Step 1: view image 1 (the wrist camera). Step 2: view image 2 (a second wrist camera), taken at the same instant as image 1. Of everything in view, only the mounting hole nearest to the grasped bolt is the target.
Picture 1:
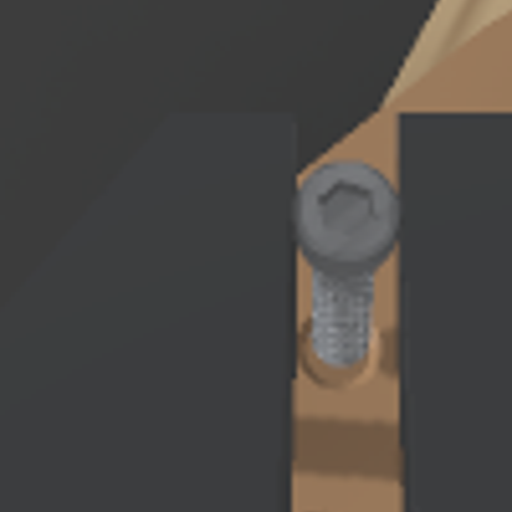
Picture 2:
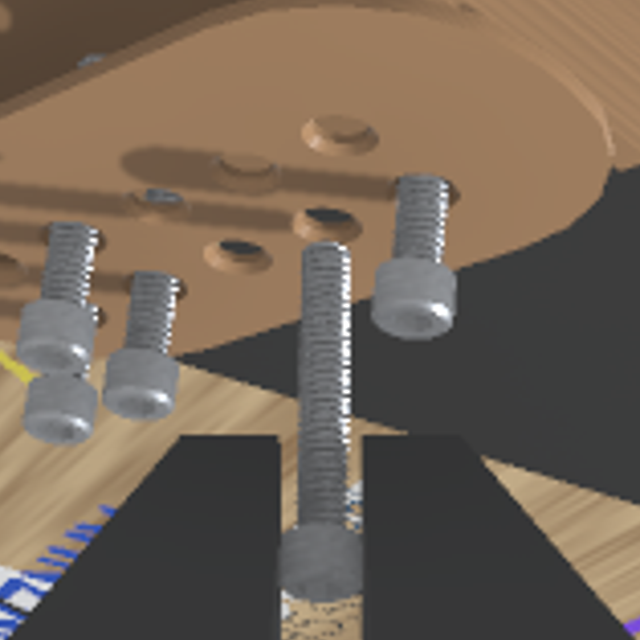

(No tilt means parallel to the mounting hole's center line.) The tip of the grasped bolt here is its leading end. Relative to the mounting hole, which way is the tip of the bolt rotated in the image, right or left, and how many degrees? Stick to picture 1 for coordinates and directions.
Right, 4 degrees
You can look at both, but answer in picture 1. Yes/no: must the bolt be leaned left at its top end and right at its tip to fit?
no
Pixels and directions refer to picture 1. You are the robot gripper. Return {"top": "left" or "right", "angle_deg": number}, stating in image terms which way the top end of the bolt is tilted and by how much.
{"top": "left", "angle_deg": 4}
